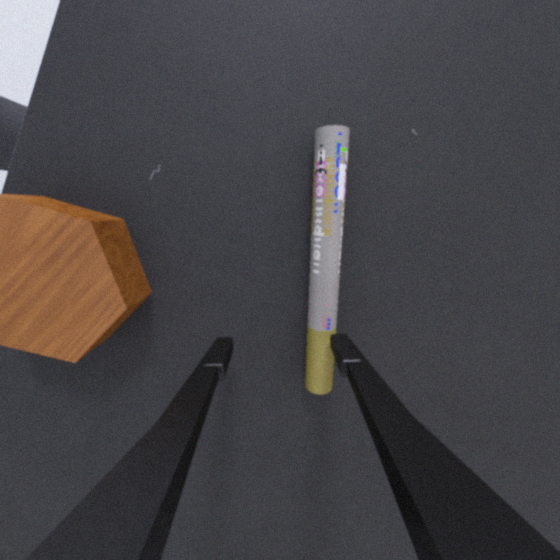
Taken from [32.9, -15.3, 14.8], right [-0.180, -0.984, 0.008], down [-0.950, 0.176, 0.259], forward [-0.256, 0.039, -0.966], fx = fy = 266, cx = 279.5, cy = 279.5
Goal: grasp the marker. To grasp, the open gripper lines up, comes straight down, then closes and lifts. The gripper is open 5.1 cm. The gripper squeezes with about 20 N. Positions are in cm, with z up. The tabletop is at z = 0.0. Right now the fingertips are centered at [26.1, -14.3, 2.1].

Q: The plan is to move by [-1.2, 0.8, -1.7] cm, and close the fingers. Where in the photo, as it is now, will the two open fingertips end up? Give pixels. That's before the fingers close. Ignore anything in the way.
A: [228, 349] and [313, 347]

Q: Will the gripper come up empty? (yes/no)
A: yes

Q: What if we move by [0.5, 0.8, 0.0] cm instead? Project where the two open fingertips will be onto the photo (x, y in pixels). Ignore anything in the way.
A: [215, 337] and [312, 334]

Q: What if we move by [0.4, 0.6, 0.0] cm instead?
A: [220, 339] and [317, 336]

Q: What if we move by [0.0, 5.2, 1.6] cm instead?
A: [120, 378] and [227, 375]

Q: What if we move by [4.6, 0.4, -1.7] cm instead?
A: [213, 255] and [306, 252]
